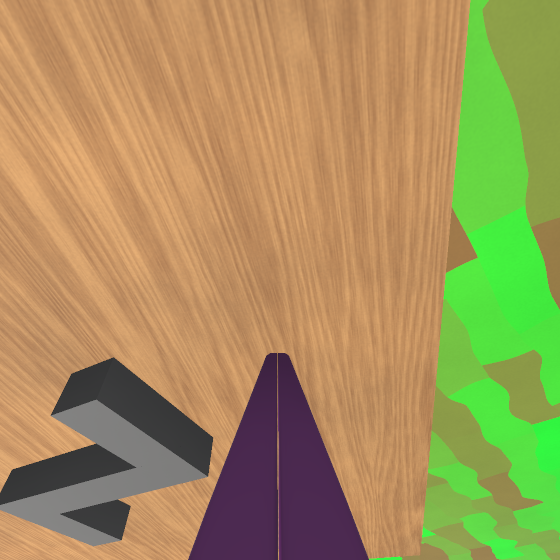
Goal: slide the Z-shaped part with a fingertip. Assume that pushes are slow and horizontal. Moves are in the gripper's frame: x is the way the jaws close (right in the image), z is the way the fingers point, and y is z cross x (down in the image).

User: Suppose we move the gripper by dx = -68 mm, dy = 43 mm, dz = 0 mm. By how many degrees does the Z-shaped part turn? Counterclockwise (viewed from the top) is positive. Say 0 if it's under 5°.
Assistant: 9

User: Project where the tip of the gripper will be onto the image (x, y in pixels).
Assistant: (110, 425)

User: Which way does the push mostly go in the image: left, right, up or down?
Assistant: left

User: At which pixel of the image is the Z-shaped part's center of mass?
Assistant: (101, 472)

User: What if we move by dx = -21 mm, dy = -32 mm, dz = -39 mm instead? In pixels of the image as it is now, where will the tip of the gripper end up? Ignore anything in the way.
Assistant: (176, 406)

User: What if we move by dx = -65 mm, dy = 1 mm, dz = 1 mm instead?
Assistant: (86, 357)

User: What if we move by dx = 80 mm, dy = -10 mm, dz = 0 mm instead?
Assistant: (524, 334)
